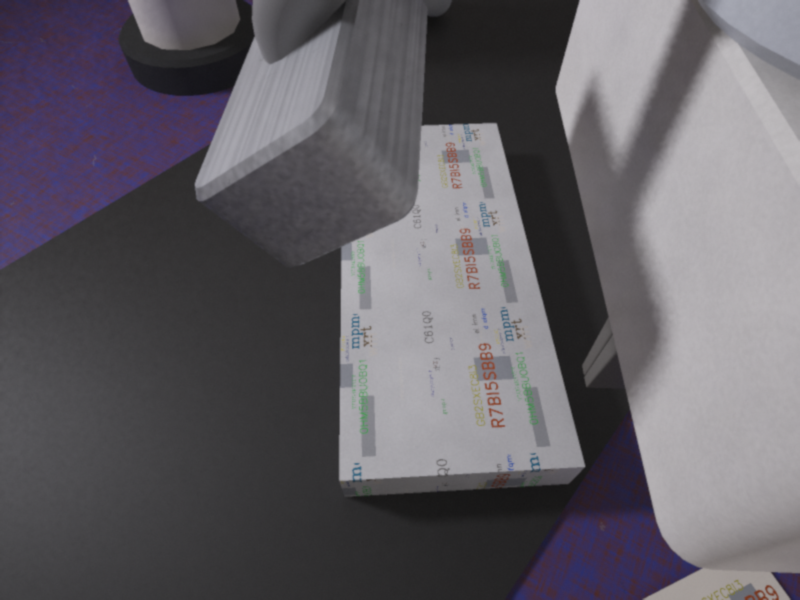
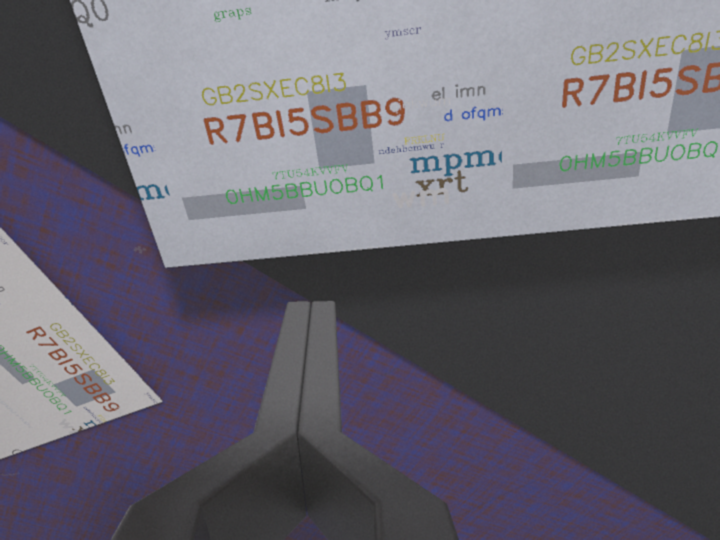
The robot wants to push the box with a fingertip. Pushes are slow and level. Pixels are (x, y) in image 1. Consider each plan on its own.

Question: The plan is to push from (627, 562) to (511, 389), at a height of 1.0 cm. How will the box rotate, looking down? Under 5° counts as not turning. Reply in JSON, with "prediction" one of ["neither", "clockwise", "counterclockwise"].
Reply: {"prediction": "neither"}

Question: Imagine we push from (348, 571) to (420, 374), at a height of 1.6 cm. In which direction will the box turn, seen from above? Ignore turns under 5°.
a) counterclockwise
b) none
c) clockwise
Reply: b

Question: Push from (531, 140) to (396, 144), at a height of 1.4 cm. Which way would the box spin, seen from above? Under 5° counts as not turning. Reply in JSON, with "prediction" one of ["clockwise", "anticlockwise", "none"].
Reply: {"prediction": "anticlockwise"}

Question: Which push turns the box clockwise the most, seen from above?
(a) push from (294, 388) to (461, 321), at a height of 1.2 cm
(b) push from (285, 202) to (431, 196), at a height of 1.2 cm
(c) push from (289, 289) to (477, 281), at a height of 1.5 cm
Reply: (b)

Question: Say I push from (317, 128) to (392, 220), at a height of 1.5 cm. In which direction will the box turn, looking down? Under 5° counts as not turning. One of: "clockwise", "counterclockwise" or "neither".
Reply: clockwise

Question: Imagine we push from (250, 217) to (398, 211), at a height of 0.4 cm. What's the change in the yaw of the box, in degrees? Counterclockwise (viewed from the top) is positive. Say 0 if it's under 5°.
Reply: -18
